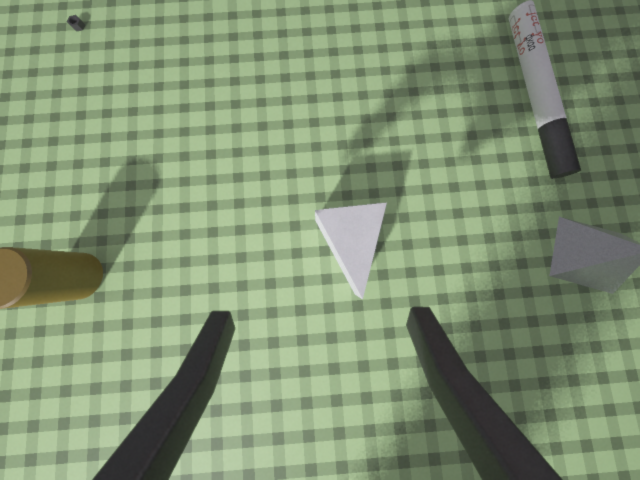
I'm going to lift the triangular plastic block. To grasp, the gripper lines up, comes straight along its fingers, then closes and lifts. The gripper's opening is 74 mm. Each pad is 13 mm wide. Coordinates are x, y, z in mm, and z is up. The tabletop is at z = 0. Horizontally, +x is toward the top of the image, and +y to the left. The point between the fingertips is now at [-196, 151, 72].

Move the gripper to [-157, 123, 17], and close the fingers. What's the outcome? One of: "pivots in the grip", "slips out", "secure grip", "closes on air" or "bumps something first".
secure grip

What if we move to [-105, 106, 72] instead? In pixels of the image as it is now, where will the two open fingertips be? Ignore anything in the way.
[337, 121] and [493, 118]

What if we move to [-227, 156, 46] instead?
[237, 372] and [381, 369]
